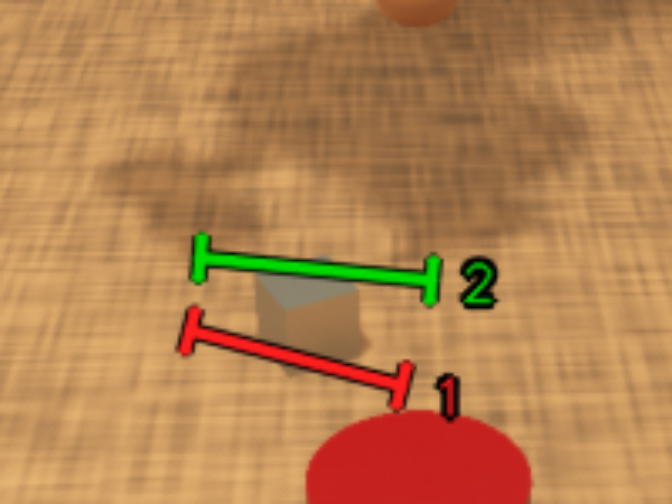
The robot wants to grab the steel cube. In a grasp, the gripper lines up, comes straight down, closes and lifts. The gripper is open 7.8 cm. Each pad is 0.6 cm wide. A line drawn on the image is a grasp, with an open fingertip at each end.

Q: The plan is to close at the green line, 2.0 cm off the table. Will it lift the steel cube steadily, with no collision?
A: No.
